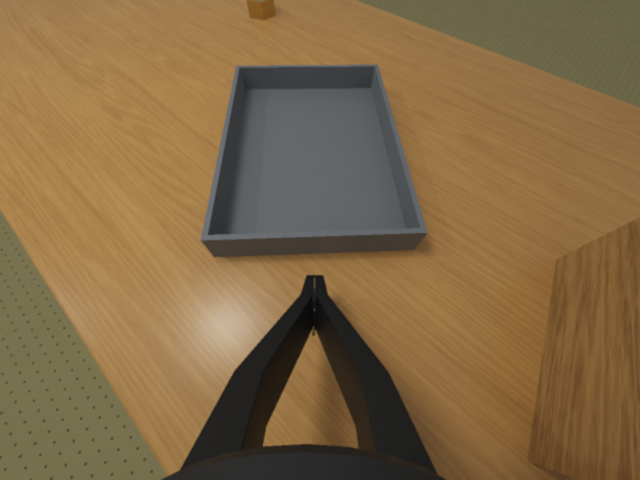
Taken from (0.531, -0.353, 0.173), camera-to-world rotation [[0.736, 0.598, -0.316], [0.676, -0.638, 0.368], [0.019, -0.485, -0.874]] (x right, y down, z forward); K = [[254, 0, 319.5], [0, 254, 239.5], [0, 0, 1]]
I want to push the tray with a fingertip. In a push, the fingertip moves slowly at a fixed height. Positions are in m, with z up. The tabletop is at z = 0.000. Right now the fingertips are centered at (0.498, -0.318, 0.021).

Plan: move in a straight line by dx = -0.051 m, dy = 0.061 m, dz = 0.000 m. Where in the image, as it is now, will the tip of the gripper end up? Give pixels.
(320, 190)

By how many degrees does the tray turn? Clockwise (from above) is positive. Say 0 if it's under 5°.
0

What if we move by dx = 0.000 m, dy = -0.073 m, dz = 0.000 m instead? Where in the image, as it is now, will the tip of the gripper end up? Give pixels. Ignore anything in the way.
(215, 394)

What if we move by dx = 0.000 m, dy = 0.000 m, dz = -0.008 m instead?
(314, 294)
